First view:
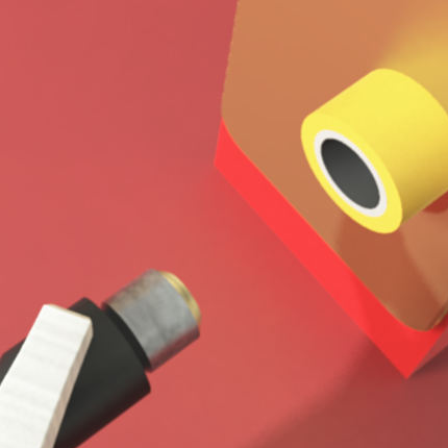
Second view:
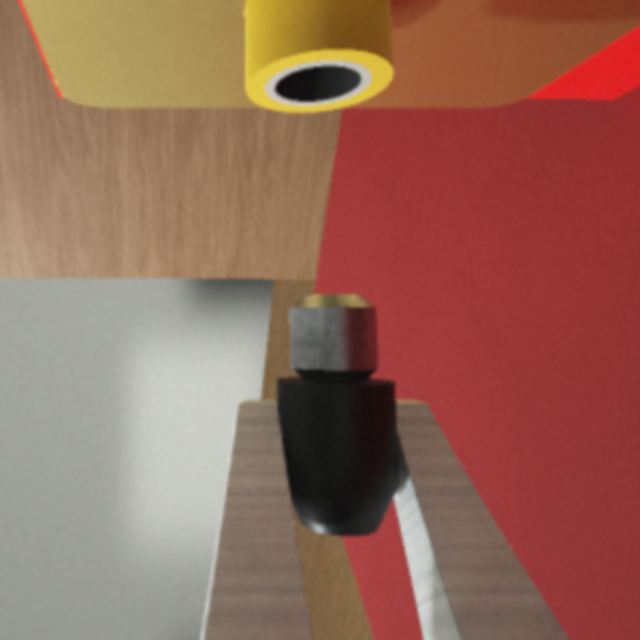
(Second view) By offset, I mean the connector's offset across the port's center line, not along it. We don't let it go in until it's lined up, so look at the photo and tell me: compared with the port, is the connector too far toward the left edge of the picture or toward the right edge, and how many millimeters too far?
Toward the right edge, 1.4 mm
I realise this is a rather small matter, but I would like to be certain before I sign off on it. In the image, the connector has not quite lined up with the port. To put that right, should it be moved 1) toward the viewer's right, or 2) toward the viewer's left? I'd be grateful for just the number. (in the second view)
2
